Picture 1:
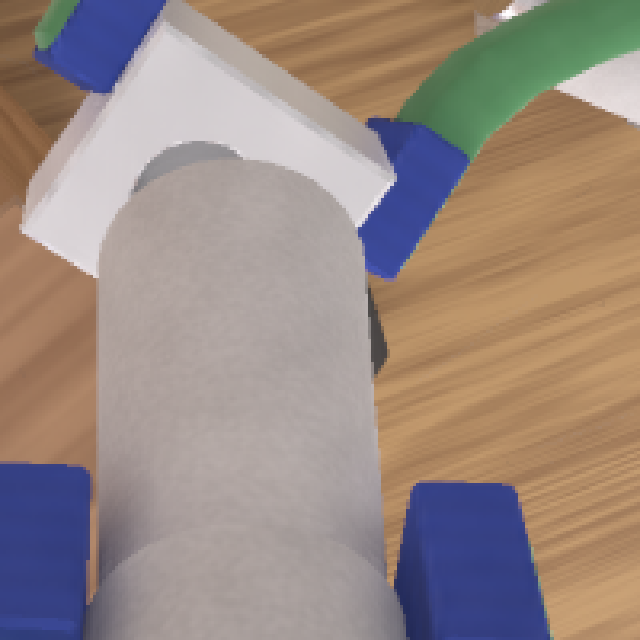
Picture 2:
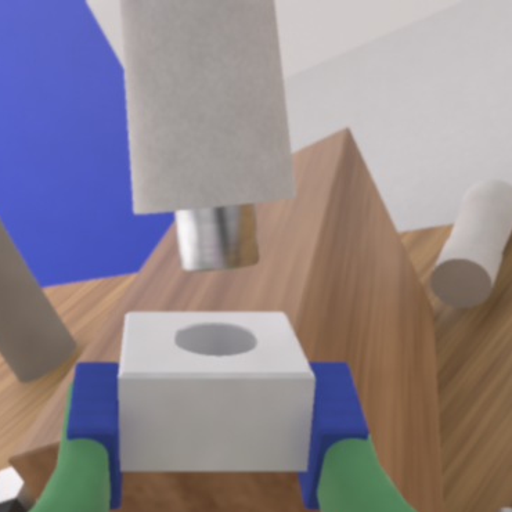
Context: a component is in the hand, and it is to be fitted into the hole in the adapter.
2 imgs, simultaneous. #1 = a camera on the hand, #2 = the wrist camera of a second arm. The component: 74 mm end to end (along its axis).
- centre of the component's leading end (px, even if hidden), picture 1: (228, 219)
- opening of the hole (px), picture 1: (197, 206)
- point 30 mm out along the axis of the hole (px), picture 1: (210, 325)
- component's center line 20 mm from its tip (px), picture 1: (233, 351)
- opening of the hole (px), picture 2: (215, 338)
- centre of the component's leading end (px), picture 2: (219, 266)
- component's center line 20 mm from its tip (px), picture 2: (207, 125)
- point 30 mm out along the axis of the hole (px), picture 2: (222, 143)
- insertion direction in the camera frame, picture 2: [0.00, 0.93, 0.38]
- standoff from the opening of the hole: 13 mm
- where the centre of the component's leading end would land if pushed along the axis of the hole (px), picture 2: (217, 348)
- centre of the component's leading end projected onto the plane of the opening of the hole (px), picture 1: (222, 175)
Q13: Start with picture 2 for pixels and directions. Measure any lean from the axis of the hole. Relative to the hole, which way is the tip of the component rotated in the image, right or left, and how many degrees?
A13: Right, 7.0 degrees
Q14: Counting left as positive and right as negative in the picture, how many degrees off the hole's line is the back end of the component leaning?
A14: 7.0°
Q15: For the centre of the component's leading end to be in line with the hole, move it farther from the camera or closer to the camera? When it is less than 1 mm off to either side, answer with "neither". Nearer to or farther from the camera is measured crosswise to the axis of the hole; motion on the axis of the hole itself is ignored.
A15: farther
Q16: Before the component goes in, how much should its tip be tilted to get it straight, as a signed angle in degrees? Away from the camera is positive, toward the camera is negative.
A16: +11.1°
